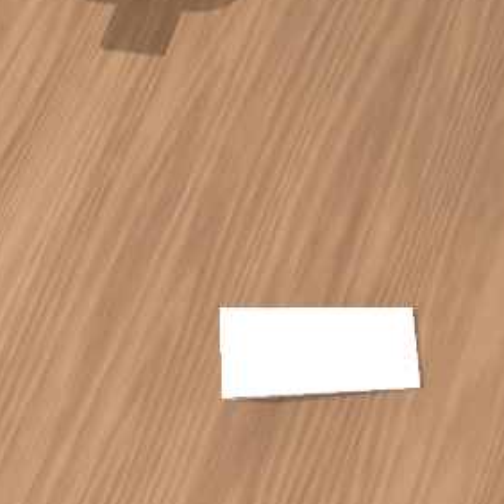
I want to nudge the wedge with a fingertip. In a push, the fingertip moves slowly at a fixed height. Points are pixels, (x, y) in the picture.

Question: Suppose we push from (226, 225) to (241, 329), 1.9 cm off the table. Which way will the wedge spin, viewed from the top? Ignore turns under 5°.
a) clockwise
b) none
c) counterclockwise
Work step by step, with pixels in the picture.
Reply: In the picture, it goes mostly down.
The center of mass is at (297, 352).
The push's line passes left of the center of mass.
Pushing down, left of the center of mass, turns it counterclockwise.
Answer: c
